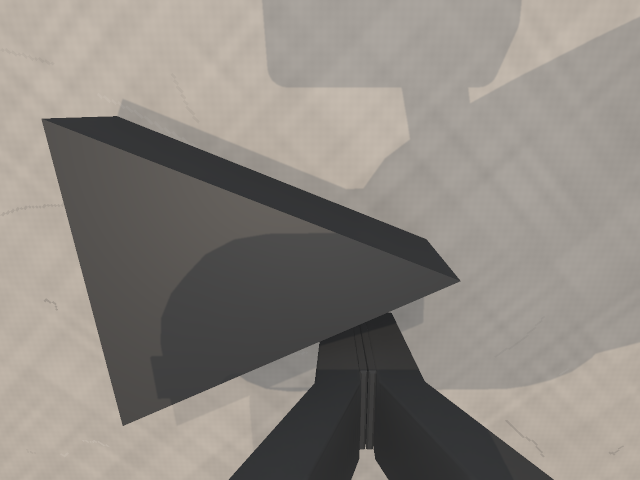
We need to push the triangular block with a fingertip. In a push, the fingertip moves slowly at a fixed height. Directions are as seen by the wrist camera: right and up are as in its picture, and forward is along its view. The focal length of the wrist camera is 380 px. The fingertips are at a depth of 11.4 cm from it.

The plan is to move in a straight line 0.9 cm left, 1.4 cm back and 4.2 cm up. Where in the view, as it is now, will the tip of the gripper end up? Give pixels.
(325, 201)

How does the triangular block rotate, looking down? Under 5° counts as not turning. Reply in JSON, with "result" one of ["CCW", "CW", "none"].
{"result": "CCW"}
